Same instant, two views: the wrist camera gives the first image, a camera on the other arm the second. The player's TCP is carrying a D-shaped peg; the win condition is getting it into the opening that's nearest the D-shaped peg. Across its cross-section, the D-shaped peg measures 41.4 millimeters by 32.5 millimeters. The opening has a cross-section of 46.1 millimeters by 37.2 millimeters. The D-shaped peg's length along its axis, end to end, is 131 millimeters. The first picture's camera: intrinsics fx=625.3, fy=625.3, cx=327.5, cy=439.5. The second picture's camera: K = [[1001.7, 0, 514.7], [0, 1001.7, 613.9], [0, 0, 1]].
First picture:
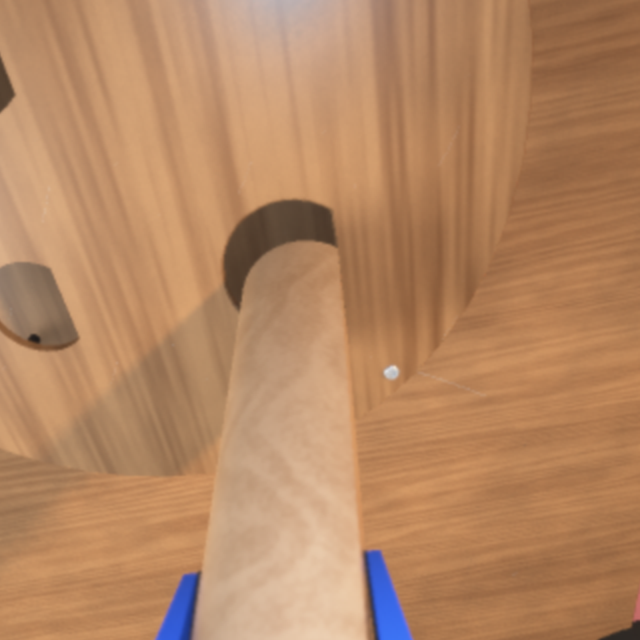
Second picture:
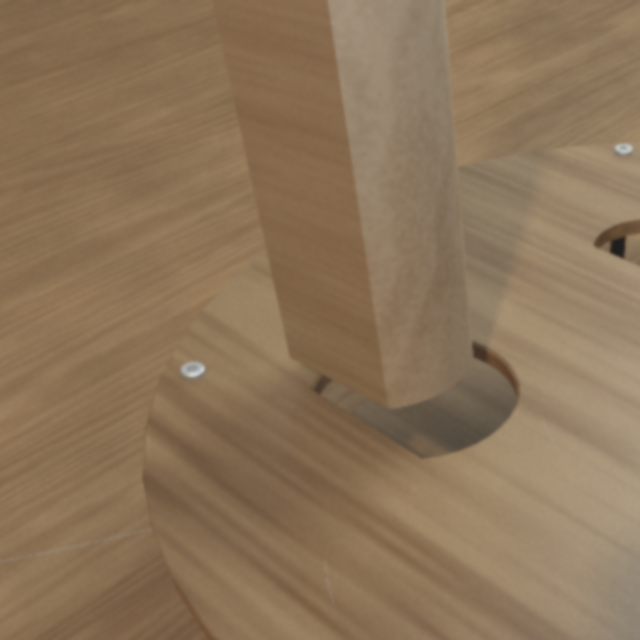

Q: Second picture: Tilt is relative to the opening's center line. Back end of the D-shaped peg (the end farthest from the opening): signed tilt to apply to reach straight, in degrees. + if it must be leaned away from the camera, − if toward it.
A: -5°
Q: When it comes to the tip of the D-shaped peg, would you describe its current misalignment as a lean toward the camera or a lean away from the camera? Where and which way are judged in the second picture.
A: Toward
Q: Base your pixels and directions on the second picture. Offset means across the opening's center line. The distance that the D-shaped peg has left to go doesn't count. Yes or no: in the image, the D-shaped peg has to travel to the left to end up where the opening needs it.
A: No
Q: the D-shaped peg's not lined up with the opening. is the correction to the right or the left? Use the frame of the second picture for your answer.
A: to the right
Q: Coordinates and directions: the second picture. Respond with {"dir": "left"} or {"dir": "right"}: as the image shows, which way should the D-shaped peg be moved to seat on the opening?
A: {"dir": "right"}
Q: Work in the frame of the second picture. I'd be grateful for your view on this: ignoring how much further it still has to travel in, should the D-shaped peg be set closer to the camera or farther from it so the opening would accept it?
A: closer
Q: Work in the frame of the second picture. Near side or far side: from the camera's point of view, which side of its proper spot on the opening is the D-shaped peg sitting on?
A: Far side
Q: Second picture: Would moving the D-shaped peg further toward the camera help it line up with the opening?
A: Yes
